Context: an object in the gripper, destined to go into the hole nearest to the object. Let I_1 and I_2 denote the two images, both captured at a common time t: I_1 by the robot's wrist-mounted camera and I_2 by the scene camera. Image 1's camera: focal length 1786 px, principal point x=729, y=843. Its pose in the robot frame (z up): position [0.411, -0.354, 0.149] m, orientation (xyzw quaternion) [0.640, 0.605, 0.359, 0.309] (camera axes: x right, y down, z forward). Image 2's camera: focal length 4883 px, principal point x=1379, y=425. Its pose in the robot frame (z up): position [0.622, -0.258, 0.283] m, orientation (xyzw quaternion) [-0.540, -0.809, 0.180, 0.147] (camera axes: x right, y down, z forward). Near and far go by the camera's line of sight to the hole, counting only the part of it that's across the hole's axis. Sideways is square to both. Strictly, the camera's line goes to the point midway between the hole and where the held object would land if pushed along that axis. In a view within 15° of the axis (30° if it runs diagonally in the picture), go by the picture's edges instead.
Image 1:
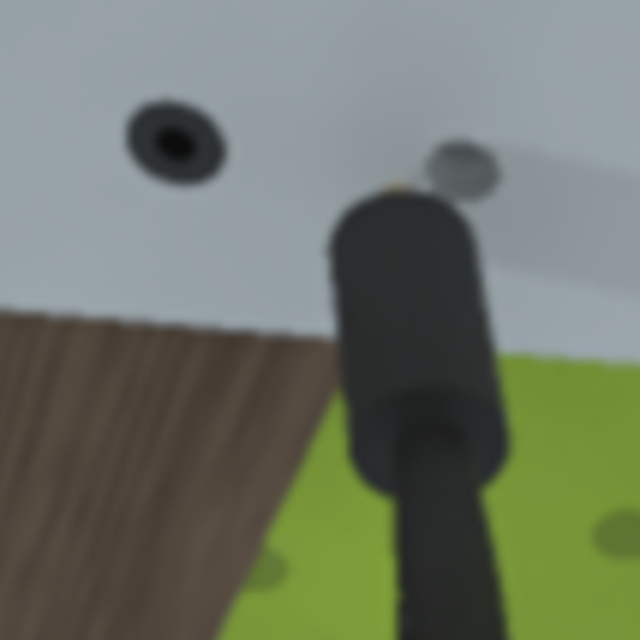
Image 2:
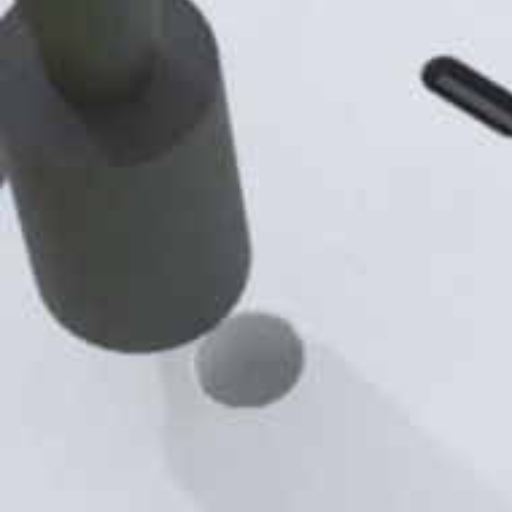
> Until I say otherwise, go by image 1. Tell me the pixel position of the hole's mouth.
x=462, y=174
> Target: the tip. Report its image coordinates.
x=396, y=201
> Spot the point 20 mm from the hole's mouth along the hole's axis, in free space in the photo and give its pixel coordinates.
x=463, y=321
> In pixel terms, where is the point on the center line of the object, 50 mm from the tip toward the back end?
x=453, y=619
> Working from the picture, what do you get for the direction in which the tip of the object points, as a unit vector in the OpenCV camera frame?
[-0.19, -0.82, 0.54]
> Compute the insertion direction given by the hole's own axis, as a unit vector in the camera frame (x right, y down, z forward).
[-0.09, -0.83, 0.55]
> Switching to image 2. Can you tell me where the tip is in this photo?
x=153, y=307
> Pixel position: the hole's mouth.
x=248, y=359
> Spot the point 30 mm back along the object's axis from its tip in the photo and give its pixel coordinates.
x=105, y=81
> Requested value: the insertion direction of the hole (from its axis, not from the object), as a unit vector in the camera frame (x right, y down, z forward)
[-0.04, 0.45, 0.89]
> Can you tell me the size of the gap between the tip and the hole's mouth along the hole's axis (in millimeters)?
3.0 mm
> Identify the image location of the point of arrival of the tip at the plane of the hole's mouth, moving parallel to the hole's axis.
x=161, y=330
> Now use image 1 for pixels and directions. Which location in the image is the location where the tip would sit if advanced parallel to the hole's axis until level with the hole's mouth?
x=396, y=181
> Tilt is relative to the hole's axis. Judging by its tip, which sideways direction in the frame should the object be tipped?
Right
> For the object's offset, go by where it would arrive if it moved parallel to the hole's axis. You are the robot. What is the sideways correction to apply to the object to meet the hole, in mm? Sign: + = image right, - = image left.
+5.8 mm
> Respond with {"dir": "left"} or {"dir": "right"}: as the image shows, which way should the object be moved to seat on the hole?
{"dir": "right"}
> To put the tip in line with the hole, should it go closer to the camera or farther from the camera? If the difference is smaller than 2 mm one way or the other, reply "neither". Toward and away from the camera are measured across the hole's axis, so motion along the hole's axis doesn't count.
neither
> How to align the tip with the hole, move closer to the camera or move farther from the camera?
Closer
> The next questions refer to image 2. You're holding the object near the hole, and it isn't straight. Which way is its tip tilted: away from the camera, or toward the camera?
away
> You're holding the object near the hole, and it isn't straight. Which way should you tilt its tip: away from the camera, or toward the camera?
toward
